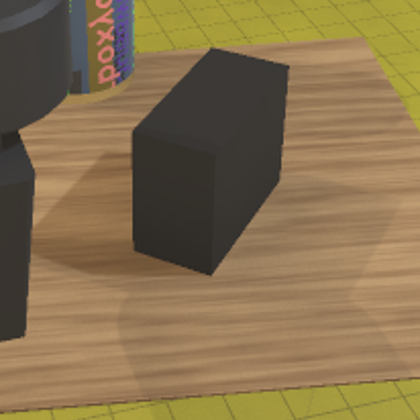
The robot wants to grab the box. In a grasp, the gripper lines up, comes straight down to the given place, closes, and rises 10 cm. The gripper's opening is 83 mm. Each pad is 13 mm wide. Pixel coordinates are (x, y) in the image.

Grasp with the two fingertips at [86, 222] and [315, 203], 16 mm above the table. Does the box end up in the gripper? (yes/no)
yes
